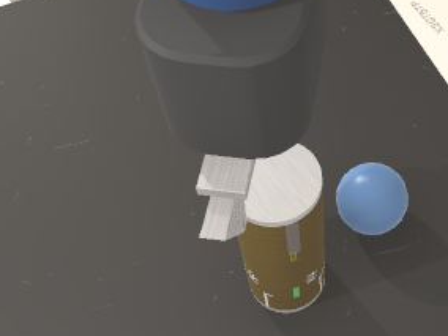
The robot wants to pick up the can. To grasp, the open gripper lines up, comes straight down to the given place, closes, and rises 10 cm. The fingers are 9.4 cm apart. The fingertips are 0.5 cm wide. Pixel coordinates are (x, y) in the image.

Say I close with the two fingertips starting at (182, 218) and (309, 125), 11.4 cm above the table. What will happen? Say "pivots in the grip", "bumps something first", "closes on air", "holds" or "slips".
slips
